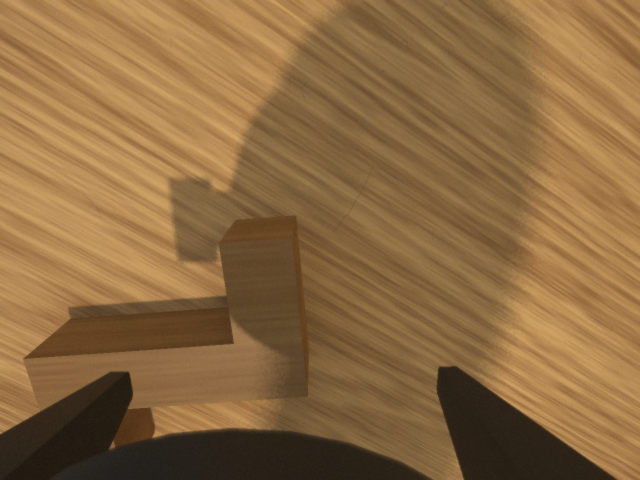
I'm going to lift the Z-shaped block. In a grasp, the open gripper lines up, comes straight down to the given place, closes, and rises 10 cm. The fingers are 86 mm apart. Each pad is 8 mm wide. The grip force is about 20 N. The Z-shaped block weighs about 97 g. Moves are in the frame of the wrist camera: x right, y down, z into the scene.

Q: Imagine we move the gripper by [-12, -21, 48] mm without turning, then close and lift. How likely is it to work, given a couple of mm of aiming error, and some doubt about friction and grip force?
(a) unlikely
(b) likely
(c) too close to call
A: b

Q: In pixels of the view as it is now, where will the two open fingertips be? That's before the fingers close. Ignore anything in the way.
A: [157, 288] and [373, 285]

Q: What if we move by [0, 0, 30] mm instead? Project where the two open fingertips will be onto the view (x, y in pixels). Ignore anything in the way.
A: [170, 353] and [413, 349]
